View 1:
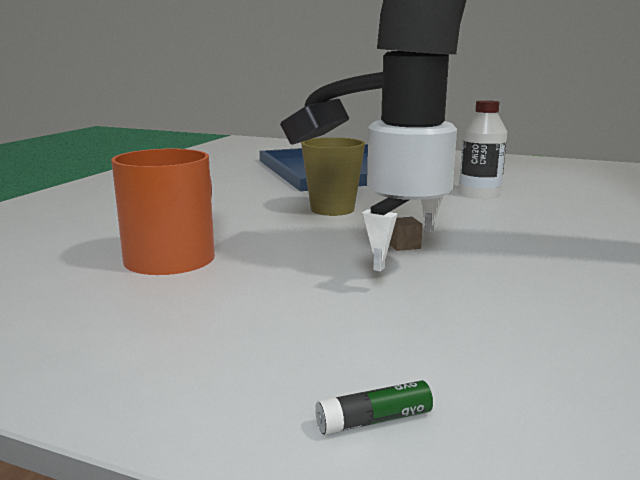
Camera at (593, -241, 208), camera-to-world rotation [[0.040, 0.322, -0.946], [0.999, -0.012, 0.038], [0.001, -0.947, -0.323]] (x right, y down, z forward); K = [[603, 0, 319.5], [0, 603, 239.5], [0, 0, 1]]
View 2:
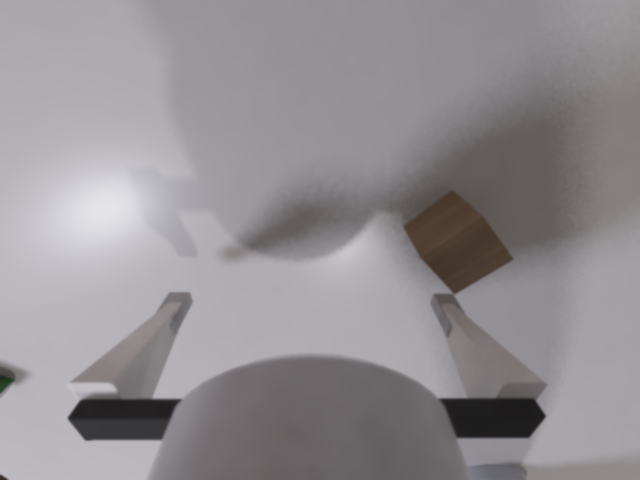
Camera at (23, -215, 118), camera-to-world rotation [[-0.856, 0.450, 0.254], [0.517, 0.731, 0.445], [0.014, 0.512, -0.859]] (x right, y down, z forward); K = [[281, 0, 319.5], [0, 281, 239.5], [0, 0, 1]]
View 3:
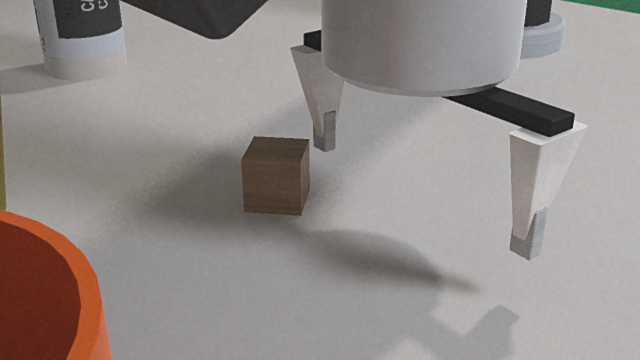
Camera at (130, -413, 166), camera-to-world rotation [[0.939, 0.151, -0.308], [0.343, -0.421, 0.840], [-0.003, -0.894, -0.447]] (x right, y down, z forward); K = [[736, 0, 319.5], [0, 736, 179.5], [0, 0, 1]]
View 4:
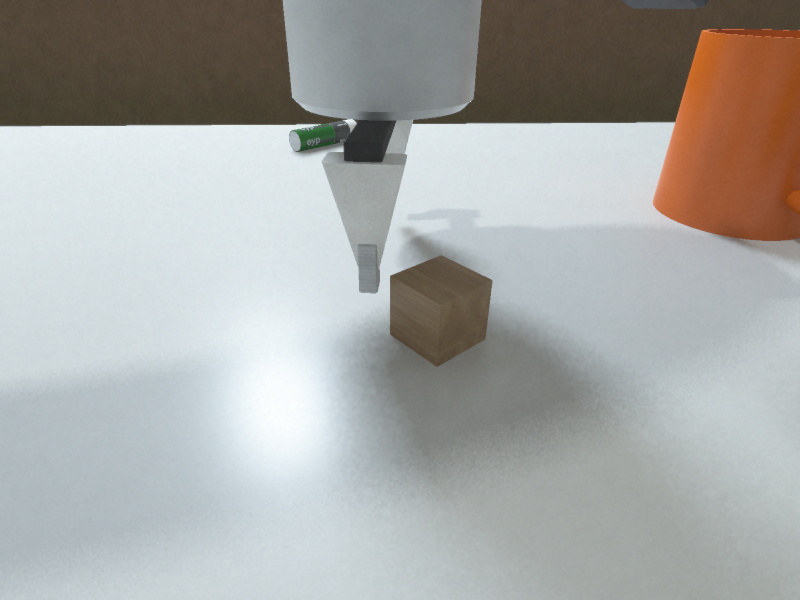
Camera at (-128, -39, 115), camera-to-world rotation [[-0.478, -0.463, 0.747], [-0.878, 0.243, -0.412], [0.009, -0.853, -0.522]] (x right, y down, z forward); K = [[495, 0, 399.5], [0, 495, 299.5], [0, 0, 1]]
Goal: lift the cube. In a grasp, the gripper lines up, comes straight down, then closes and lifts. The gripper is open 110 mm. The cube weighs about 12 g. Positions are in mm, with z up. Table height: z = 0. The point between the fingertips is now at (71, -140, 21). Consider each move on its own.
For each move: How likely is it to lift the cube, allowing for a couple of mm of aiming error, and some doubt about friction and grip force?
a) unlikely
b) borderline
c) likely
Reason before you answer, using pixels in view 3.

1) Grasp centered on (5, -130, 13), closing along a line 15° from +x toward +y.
Open fingertips: (162, 171) and (395, 179)
Their height above the table: 13 mm
Way in: clear.
The fingers overlap it by 14 mm from their tips.
Width at the pads: 26 mm
Once gripped, the pads press on it head-on.
Weight: about 12 g
Center of mass: (277, 175), 0 mm horizontally from the middle of where it's gripped
The pads can hold that.
Answer: c

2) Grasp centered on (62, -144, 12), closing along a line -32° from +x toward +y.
Open fingertips: (309, 167) and (485, 267)
Their height above the table: 12 mm
Way in: a finger hits the cube at (298, 139).
Answer: a

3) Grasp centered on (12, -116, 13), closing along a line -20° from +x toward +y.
Open fingertips: (222, 137) and (396, 200)
Their height above the table: 13 mm
Way in: clear.
The fingers overlap it by 14 mm from their tips.
They meet a corner or a slope.
That's too steep for friction to hold.
Answer: a

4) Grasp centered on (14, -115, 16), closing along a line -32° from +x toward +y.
Open fingertips: (244, 126) and (382, 204)
Their height above the table: 16 mm
Way in: clear.
The fingers overlap it by 11 mm from their tips.
They meet a corner or a slope.
That's too steep for friction to hold.
Answer: a

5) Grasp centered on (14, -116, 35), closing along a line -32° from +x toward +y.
Open fingertips: (243, 93) and (385, 165)
Their height above the table: 35 mm
Way in: clear.
Between the pads: nothing. They close 8 mm short of it.
Answer: a
